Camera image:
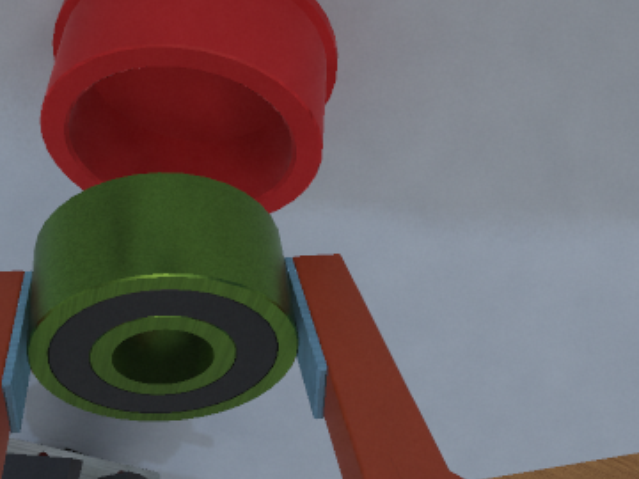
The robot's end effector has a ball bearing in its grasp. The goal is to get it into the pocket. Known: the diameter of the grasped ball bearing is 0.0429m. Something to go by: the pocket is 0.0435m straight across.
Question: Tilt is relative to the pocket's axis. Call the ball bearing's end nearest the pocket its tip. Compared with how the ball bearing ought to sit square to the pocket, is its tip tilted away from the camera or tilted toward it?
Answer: Away from the camera
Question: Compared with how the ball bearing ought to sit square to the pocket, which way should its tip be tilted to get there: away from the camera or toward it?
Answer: Toward it
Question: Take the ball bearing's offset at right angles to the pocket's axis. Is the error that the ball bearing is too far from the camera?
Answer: No
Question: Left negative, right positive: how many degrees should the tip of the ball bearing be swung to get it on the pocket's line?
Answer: 10°
